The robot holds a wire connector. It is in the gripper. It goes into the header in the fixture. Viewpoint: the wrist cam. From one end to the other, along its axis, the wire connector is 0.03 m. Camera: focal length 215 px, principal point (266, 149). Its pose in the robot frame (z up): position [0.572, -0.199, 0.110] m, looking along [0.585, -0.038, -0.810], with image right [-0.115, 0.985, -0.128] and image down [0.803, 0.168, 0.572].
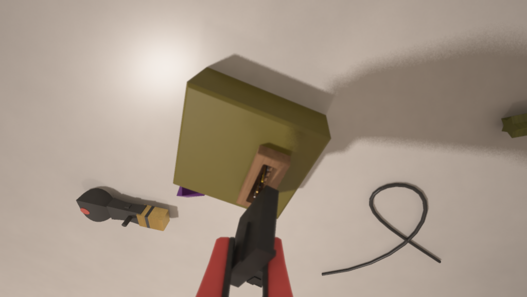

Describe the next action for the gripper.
Turn the wire connector 9° counterclockwise, as seen from its rear end. Move the wire connector 1 mm left and 2 mm to the near side. Then guide it straight in.
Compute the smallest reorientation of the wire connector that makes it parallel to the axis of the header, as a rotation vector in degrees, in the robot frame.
[1, 1, 0]
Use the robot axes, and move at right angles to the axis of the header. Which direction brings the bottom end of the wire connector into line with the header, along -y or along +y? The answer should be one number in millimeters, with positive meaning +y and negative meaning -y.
-1
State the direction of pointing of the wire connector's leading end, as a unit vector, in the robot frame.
[0.01, -0.02, -1.00]
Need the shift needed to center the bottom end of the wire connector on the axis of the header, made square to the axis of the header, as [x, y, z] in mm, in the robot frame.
[-1.9, -0.7, 0.0]
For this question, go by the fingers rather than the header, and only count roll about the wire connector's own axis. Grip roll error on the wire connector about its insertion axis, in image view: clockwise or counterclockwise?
clockwise
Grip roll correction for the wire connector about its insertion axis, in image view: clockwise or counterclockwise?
counterclockwise
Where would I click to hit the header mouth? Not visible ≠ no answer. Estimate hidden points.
(260, 186)
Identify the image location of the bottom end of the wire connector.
(258, 205)
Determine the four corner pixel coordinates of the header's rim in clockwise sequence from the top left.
(263, 163), (277, 169), (258, 205), (245, 201)
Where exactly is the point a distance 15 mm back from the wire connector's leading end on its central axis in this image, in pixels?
(253, 233)
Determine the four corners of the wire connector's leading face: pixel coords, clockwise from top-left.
(266, 184), (279, 190), (251, 223), (239, 218)
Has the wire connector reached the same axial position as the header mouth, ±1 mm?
No
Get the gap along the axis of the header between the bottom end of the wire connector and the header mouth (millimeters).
10 mm
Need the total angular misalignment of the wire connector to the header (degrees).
1°
